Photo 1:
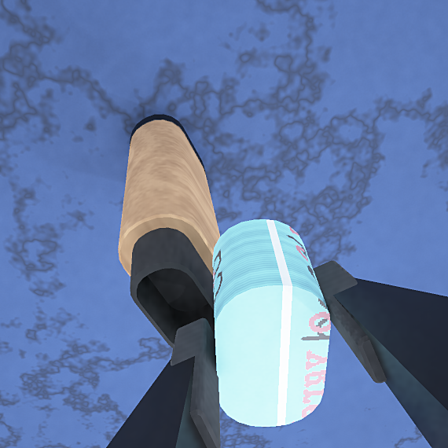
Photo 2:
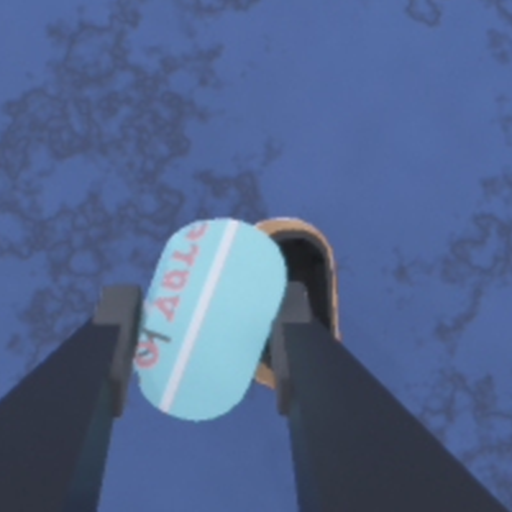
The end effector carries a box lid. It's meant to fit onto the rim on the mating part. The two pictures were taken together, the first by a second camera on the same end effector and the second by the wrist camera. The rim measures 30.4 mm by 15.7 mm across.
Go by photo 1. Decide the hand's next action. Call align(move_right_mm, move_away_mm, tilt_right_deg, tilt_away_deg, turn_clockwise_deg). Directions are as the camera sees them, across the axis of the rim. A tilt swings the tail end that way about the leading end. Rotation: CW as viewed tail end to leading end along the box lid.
align(-19.1, 5.7, 5, 3, -24)
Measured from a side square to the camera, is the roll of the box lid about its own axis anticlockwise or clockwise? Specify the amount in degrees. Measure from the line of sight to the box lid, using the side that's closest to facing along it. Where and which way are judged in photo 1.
9° clockwise
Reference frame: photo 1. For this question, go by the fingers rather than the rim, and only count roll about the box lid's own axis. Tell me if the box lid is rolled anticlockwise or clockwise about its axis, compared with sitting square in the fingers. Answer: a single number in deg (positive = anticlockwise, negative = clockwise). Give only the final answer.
-21
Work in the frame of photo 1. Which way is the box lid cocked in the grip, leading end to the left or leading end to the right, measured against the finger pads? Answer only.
Right
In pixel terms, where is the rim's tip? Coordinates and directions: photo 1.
(180, 310)
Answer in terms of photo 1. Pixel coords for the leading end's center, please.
(258, 286)
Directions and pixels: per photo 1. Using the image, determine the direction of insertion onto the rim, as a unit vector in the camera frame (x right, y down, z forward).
[-0.12, -0.51, 0.85]
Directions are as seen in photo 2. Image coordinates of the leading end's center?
(197, 308)
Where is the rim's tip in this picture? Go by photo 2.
(294, 303)
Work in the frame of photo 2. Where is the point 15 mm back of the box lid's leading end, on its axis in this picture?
(205, 315)
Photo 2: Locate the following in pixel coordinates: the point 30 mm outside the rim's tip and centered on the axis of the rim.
(319, 304)
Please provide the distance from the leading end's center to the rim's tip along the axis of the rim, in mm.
3.3
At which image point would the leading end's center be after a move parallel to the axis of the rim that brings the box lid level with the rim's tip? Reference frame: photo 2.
(196, 308)
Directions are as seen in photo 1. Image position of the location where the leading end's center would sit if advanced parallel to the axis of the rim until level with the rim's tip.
(255, 277)
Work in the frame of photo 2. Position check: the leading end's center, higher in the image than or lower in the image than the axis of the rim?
Lower
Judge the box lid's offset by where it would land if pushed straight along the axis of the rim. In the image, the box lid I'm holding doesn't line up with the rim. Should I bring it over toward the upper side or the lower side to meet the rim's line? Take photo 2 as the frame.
upper
